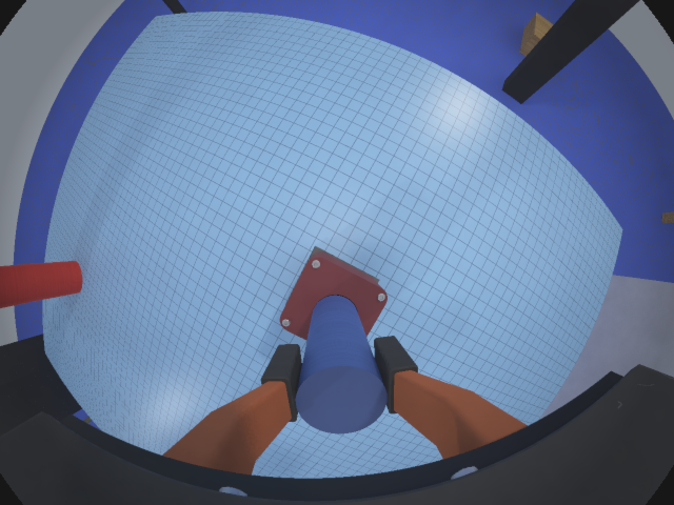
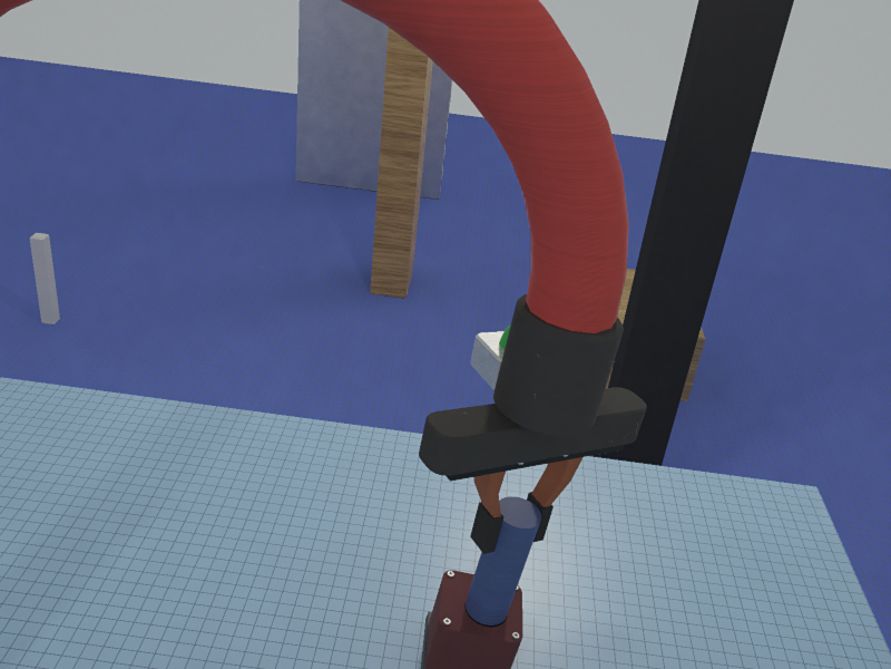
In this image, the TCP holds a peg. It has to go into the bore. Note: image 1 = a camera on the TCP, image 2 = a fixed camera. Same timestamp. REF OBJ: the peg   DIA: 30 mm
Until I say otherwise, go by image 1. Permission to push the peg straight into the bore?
Yes. It's lined up and straight, so push it straight in.
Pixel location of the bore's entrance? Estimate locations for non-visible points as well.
[335, 316]
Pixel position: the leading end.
[334, 317]
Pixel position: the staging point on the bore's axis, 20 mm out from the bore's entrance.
[336, 327]
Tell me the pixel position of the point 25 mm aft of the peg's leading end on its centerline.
[336, 331]
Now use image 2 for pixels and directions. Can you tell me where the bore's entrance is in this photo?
[486, 609]
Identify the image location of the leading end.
[486, 608]
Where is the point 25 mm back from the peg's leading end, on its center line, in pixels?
[494, 582]
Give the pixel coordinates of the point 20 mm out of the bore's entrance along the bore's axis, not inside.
[493, 589]
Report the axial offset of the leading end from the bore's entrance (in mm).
1
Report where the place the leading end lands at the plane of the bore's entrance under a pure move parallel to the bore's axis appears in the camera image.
[485, 609]
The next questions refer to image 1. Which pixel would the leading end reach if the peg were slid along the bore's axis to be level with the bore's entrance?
[334, 316]
